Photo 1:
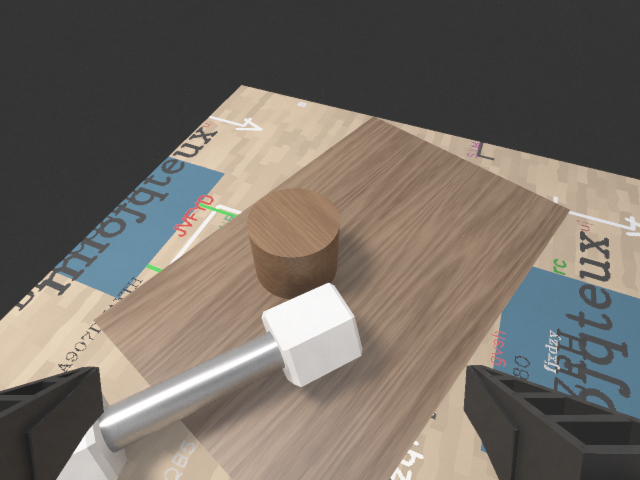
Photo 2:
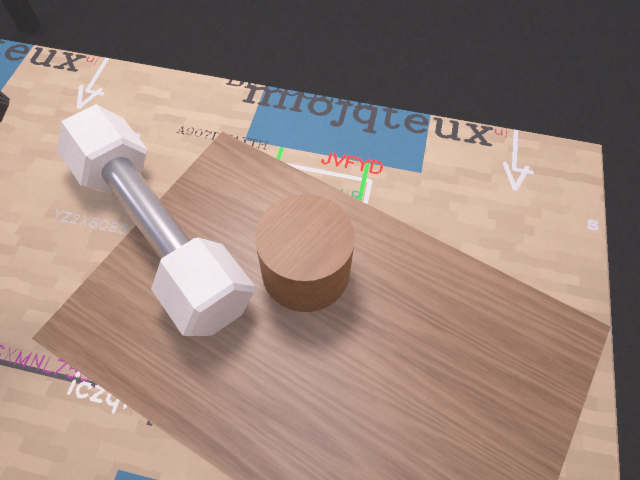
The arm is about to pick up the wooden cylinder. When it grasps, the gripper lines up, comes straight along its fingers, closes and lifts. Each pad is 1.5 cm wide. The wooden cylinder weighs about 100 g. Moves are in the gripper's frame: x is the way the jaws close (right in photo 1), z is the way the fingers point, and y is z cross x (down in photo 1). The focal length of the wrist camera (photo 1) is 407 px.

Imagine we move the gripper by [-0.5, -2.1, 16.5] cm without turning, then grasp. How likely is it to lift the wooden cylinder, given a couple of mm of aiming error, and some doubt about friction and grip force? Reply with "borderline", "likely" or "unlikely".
likely
